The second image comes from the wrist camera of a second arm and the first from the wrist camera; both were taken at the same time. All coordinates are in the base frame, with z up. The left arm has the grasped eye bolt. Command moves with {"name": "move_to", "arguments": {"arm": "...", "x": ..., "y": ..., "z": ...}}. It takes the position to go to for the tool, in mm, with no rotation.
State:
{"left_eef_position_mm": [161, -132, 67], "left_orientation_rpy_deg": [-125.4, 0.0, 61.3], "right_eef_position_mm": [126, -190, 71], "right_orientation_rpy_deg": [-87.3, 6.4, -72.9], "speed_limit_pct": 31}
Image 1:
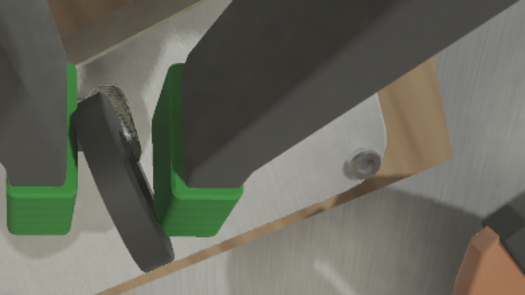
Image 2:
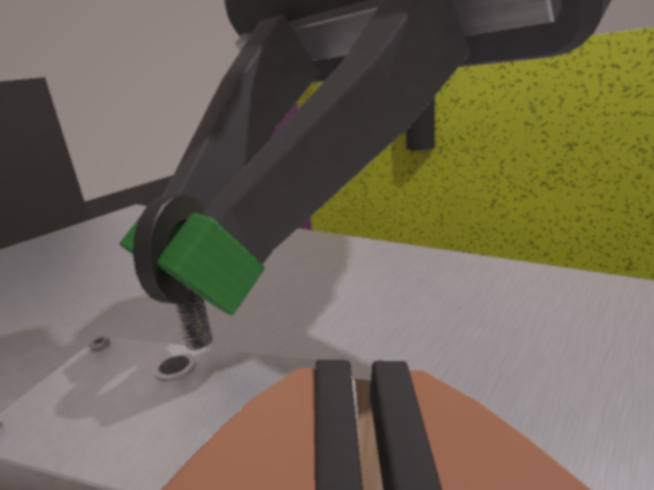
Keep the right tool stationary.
{"name": "move_to", "arguments": {"arm": "right", "x": 126, "y": -190, "z": 71}}
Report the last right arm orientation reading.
[-87.3, 6.4, -72.9]
